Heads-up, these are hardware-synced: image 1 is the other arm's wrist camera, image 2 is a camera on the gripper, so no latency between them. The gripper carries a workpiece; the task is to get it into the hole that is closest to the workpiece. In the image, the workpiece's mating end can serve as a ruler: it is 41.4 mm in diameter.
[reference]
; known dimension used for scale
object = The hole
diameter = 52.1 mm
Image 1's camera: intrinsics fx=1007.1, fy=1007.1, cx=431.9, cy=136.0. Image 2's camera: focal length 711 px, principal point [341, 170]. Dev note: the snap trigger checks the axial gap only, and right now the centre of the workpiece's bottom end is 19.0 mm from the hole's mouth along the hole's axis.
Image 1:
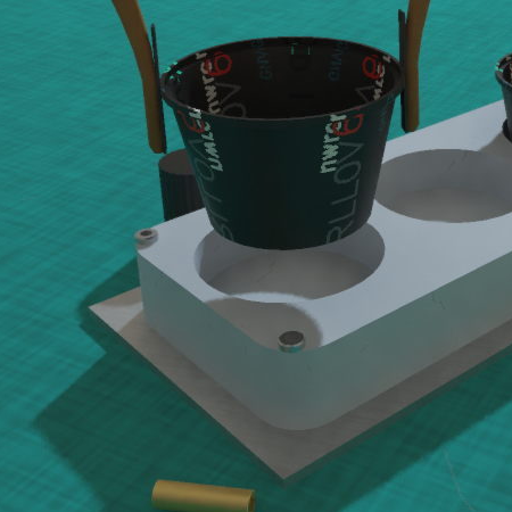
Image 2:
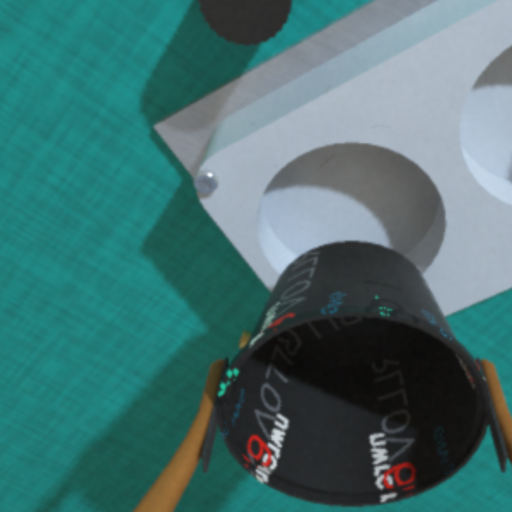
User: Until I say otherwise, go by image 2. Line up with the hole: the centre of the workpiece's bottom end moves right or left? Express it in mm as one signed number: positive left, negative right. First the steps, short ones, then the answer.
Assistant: Leading end at [351, 306], hole at [351, 227]
Gap along the axis ≈ 19.0 mm
Pushed straight in, it lands at [350, 262]
Its miss has a component of 1.6 px left
Scale that way ≈ 3.58 px/mm
Offset = 1.6 / 3.58 = 0.4 mm
Final answer: -0.4
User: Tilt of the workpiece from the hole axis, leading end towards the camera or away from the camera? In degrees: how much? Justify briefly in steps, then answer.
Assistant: If it were straight, the workpiece would be seen about 40° from end-on
It's seen about 40° from end-on
Its back end leans 40 - 40 = 0°
Final answer: 0°
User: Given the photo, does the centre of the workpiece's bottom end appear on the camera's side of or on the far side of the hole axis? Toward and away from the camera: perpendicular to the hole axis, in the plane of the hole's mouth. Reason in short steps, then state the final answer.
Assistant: Image 2: leading end at [351, 306], hole at [351, 227]
Image 1: leading end at [291, 209], hole at [290, 250]
Let g be the gap along the axis, d the offset away from image 2's camera, and s the offset to the right in image 2
s ≈ -0.4 mm
In image 2 it looks 20.6 mm out along the axis: 0.55 g + 0.83 d = 20.6
In image 1 it looks 10.4 mm out along the axis: 0.87 g - 0.5 d + 0.05 s = 10.4
Solving: g = 19.0 mm, d = 12.2 mm
Final answer: far side
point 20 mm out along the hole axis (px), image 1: [286, 185]
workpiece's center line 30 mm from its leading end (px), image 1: [285, 100]
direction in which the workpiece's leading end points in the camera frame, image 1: [-0.01, 0.92, 0.40]
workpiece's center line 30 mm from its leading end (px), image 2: [352, 393]
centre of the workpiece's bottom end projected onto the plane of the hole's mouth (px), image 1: [294, 273]
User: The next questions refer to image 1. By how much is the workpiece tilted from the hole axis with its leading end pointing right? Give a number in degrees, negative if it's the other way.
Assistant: 0
